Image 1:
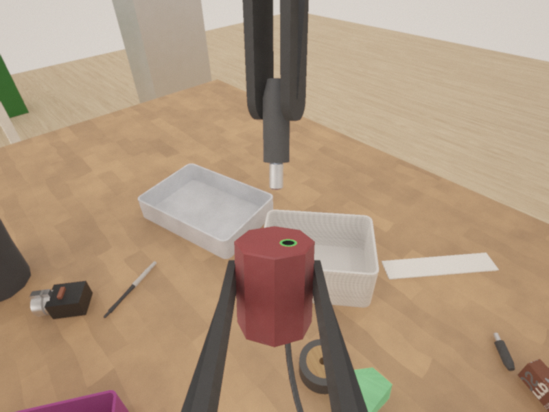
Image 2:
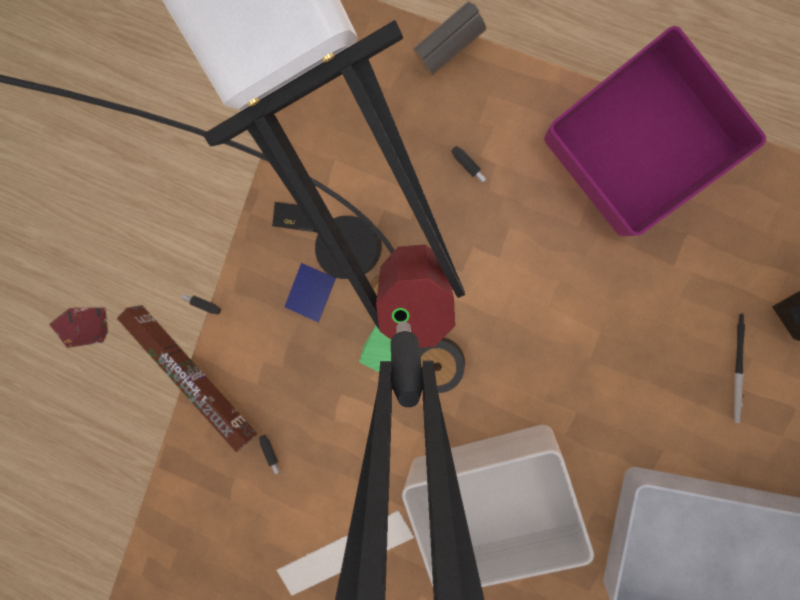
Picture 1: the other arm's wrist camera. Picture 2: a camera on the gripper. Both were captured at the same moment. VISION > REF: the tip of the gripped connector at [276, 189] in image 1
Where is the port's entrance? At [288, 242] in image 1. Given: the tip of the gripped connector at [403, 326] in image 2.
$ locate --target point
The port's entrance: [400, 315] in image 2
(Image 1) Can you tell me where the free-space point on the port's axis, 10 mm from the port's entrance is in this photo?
[288, 221]
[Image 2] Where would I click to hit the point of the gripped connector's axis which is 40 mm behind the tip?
[408, 395]
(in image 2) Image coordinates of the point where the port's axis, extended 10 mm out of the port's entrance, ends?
[400, 326]
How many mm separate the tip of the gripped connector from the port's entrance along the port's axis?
27.0 mm
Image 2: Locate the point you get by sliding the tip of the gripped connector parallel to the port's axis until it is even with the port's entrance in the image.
[403, 296]
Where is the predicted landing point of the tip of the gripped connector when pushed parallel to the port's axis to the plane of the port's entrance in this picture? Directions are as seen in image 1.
[276, 250]
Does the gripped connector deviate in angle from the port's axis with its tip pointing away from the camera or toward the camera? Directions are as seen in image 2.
toward
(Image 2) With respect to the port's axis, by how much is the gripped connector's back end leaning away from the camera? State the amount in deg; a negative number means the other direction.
5
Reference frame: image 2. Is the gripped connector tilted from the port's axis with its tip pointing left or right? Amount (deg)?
left, 2°
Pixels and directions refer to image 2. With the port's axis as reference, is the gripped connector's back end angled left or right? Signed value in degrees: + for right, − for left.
2
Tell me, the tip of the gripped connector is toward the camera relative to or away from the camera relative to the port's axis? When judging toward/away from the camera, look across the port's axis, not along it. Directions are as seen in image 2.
toward
